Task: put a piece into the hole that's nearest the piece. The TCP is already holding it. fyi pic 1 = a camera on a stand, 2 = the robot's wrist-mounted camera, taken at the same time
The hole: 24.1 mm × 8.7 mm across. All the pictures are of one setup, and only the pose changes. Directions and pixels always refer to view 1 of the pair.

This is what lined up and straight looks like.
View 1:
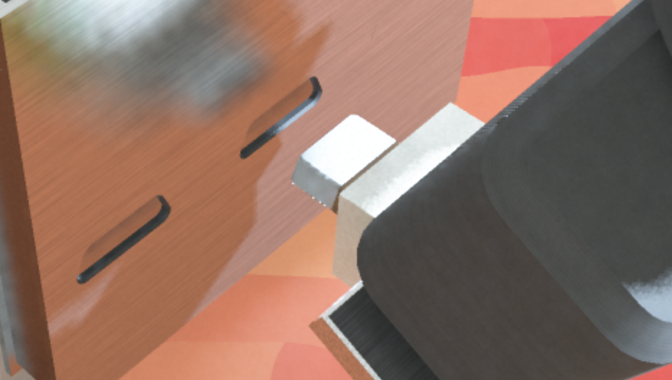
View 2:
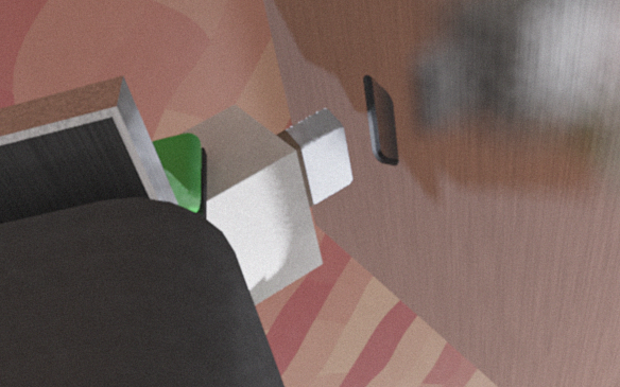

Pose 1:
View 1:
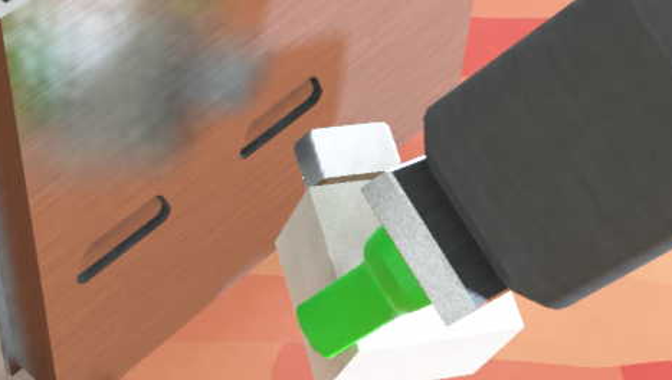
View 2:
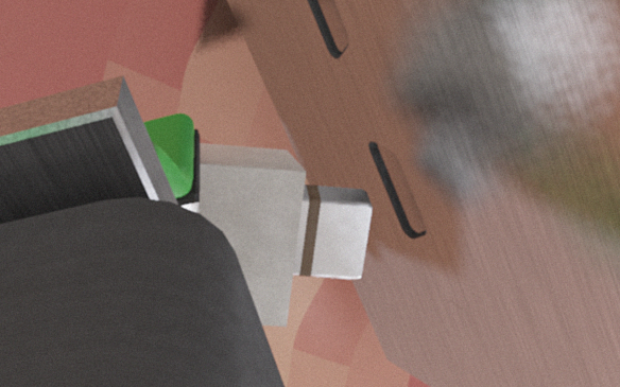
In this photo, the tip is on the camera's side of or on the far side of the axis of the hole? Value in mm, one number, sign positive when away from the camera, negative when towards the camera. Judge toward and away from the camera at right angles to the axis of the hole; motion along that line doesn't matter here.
3.0

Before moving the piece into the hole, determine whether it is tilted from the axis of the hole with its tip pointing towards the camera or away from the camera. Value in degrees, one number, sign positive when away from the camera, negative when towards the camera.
6

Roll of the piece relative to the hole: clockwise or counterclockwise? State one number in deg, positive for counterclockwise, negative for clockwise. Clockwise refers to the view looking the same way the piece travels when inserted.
-5
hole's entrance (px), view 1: (282, 114)
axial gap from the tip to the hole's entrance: 12.4 mm

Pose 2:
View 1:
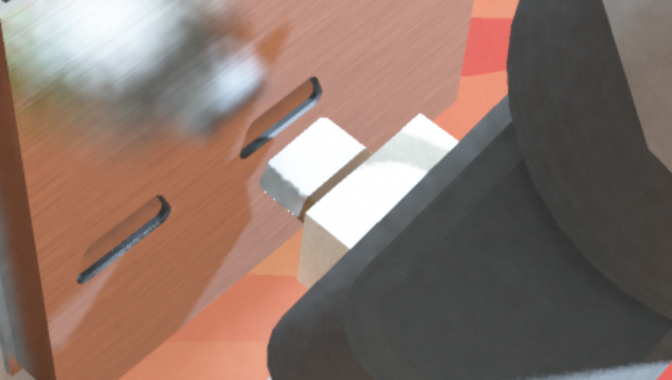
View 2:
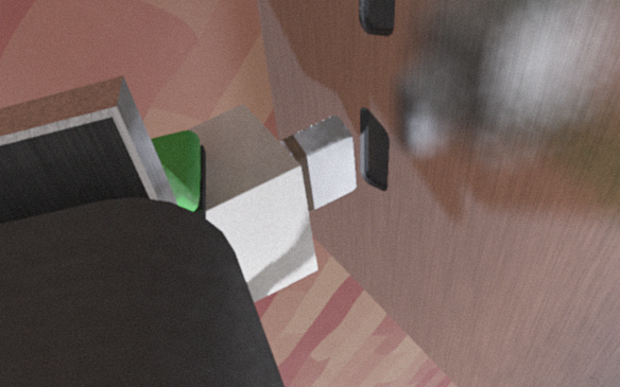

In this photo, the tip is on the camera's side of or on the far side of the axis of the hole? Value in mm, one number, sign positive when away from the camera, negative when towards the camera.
-3.9

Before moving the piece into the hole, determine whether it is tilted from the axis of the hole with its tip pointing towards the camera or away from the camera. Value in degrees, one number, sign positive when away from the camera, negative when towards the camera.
-4

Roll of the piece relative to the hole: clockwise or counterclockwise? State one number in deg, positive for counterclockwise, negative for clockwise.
4
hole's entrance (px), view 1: (282, 114)
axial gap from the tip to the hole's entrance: 8.4 mm

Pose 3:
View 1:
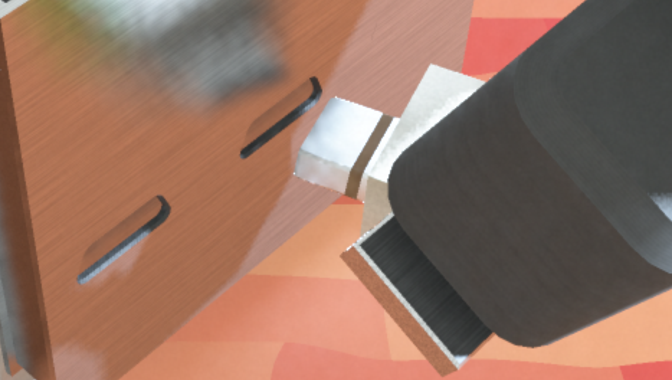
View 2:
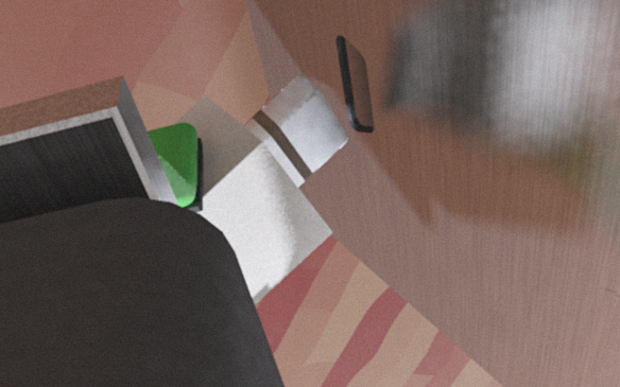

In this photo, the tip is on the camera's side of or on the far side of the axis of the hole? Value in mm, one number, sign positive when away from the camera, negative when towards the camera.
-2.4

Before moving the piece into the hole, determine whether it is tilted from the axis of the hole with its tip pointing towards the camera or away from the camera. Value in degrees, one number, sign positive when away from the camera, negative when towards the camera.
-11

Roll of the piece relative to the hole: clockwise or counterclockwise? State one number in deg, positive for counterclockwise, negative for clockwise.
0
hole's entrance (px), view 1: (282, 114)
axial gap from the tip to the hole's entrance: 9.5 mm
